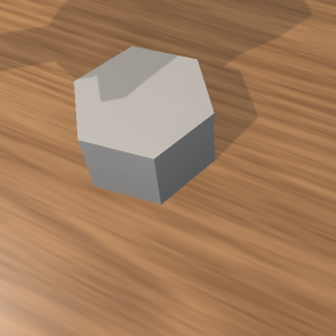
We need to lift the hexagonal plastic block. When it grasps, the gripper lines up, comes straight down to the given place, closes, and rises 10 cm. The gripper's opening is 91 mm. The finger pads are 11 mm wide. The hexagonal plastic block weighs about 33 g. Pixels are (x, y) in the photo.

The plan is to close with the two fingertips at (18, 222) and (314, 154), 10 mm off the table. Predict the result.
A finger catches its edge, and pushes it aside.
